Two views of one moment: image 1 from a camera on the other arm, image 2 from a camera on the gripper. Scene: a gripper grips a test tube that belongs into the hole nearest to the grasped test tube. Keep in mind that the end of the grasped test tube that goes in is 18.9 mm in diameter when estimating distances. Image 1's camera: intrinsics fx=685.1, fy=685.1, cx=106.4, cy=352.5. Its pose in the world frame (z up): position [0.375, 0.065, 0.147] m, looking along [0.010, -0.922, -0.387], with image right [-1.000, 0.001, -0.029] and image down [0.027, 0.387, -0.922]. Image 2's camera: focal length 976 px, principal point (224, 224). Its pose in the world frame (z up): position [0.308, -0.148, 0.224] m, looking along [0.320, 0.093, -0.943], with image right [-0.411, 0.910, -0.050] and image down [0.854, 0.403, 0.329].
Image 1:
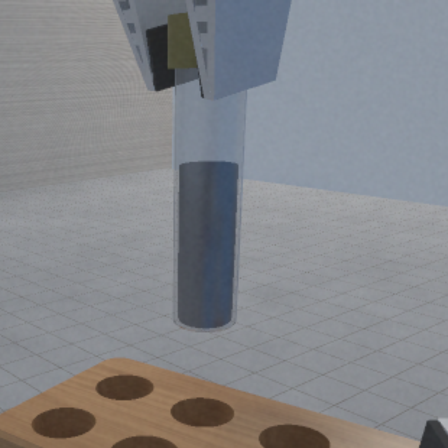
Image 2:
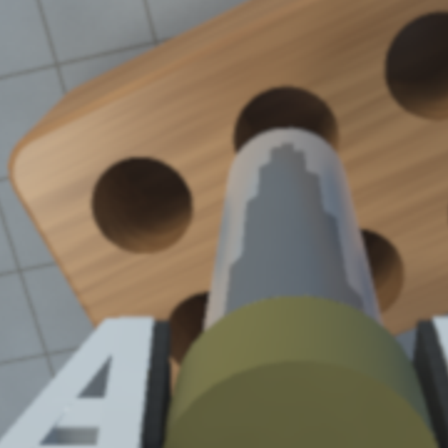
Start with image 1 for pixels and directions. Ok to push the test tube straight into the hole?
Yes. It's lined up and straight, so slide it straight in.
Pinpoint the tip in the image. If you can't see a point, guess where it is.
(204, 322)
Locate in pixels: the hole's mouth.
(202, 411)
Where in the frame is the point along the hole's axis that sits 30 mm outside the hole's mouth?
(204, 322)
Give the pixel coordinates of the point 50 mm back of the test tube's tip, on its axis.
(209, 148)
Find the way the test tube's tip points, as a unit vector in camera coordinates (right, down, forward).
[0.03, 0.92, 0.39]
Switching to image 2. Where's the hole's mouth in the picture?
(286, 138)
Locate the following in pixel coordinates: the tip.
(286, 185)
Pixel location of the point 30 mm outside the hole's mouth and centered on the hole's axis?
(288, 185)
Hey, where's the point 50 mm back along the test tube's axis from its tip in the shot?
(292, 316)
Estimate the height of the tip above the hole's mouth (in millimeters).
29.9 mm
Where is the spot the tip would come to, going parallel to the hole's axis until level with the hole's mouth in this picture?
(285, 138)
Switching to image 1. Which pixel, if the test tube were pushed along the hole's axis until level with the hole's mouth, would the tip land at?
(201, 411)
